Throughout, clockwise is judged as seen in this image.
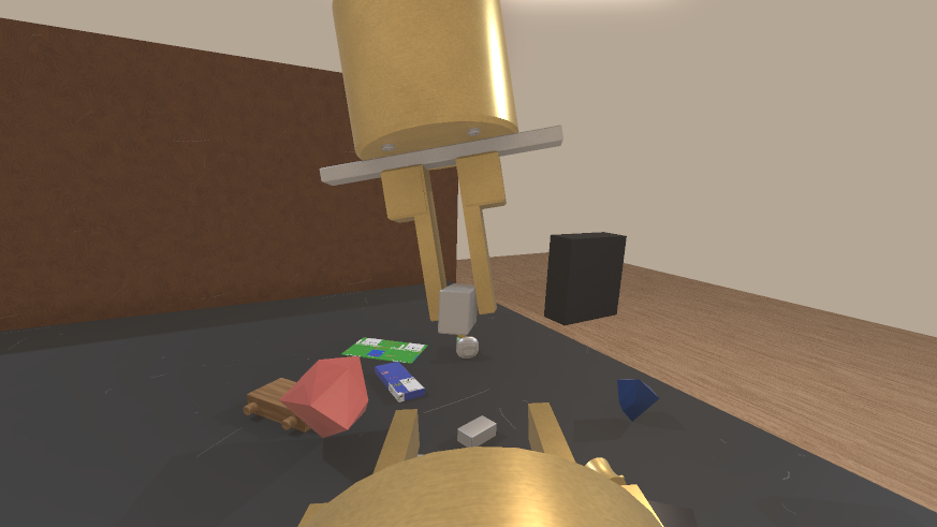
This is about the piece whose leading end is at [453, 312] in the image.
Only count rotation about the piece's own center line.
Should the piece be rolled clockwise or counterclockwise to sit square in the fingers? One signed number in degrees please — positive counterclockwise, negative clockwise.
12
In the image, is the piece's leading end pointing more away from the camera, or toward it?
Toward
